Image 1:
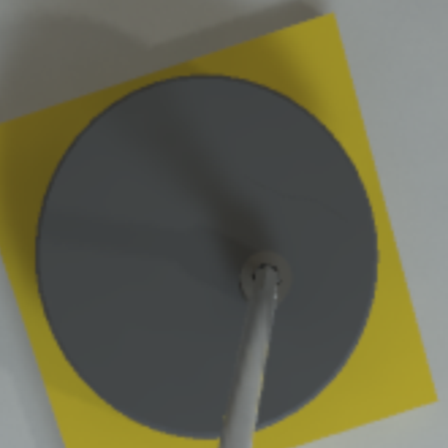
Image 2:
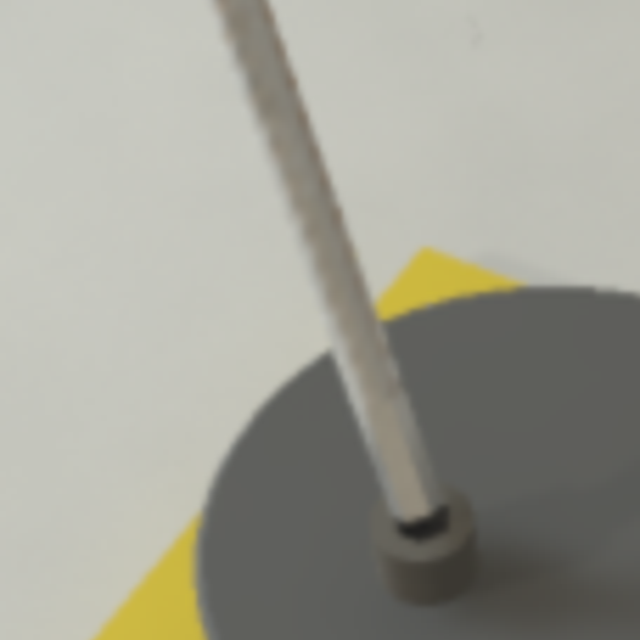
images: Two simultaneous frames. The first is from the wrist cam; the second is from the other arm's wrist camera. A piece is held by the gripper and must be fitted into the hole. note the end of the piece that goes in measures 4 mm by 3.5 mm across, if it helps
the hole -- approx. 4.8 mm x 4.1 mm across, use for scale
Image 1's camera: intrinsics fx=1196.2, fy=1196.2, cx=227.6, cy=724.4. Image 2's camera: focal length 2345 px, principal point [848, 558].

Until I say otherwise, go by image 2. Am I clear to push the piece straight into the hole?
No. Swing the piece's tail end 9.6° to the right and 28.2° nearer to the camera, pivoting on its tip. Turn it 22.1° anticlockwise, as seen from its tail end. Then guide it straight in.
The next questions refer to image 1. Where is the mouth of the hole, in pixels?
[266, 278]
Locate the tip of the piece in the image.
[266, 278]
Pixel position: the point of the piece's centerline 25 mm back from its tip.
[254, 343]
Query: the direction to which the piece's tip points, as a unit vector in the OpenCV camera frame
[0.09, -0.65, 0.75]
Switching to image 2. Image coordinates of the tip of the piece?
[418, 511]
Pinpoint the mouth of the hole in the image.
[421, 519]
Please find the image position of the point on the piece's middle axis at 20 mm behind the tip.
[334, 273]
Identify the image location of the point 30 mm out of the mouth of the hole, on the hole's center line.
[377, 242]
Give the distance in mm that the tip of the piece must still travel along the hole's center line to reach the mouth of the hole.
1.0 mm
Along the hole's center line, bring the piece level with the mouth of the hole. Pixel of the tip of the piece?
[420, 519]
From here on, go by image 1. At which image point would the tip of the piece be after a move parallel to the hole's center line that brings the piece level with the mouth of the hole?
[266, 279]
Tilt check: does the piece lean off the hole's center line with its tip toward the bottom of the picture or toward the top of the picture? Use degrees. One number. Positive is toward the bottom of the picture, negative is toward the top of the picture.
-28.6
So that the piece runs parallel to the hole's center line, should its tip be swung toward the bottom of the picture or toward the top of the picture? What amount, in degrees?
28.6° down
